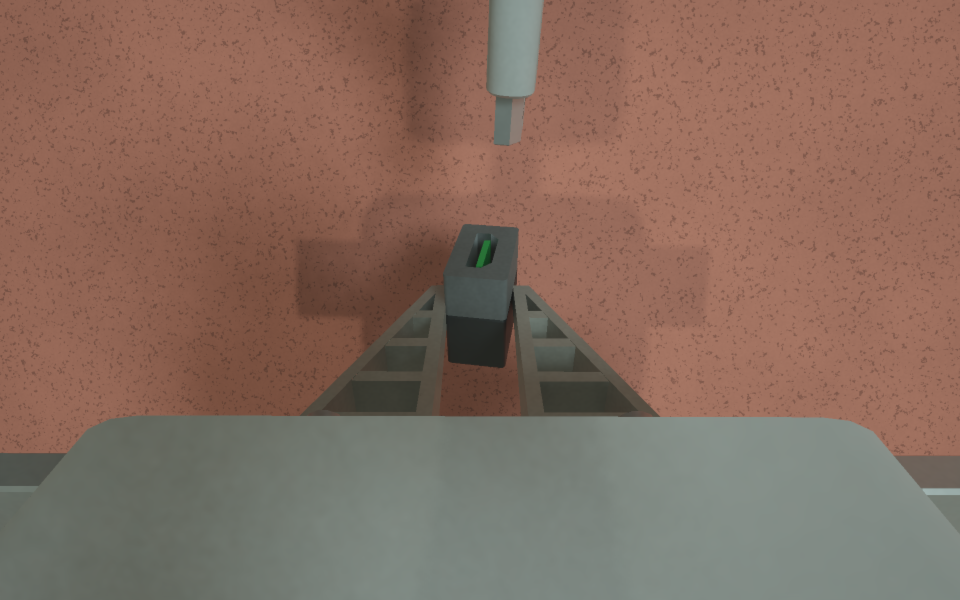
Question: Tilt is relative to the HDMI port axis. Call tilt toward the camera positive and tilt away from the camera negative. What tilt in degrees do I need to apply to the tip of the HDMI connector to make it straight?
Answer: +4°
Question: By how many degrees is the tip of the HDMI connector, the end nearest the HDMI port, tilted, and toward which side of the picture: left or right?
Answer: 2° to the left
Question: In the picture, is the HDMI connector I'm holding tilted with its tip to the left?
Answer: Yes
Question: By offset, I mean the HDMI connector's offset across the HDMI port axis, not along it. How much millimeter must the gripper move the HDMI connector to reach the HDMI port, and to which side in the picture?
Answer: 5.0 mm to the left
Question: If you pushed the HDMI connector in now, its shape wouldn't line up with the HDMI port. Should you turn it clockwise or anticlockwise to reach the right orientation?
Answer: Turn it clockwise.
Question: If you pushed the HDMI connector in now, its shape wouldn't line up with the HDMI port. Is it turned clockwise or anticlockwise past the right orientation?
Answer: It's turned anticlockwise past it.
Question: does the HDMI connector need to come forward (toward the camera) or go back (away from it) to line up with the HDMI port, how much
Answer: back, 4.0 mm
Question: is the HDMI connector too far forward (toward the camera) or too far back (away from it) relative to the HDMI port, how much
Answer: too far forward, 4.0 mm
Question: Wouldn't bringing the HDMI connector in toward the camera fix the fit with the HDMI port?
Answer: No
